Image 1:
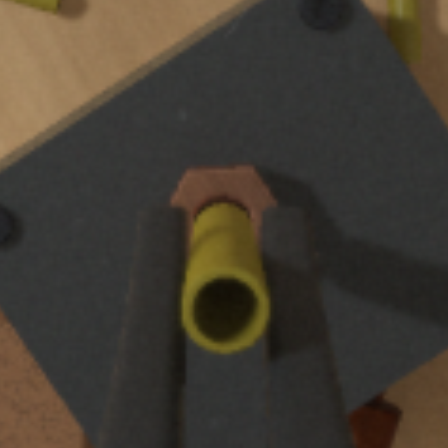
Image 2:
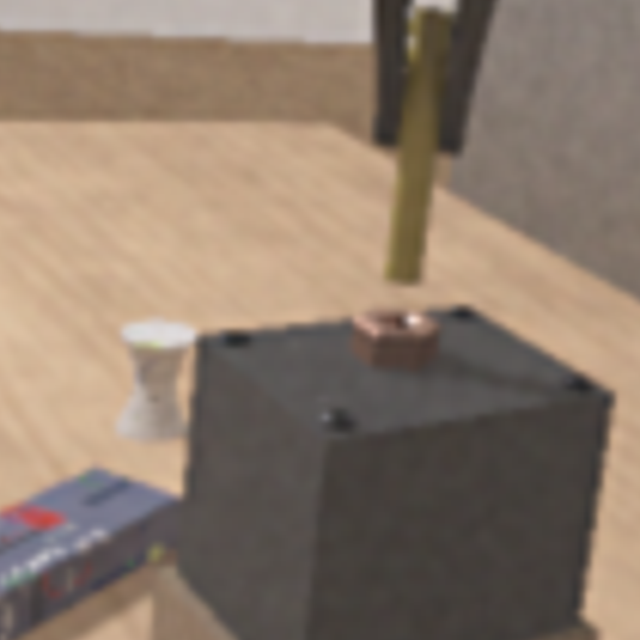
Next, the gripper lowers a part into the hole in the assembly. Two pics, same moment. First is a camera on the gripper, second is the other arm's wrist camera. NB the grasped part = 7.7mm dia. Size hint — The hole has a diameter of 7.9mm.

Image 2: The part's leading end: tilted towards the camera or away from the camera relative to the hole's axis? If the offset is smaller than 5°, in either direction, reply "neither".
neither
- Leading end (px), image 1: (223, 234)
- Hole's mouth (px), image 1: (222, 226)
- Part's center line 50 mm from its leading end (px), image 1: (225, 300)
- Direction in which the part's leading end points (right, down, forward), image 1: [0.00, -0.02, 1.00]
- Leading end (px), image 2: (403, 279)
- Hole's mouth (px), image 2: (398, 320)
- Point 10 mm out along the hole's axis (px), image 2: (403, 273)
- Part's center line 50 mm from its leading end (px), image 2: (431, 35)
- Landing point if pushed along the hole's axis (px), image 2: (398, 320)
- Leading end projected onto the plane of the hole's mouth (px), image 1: (223, 226)
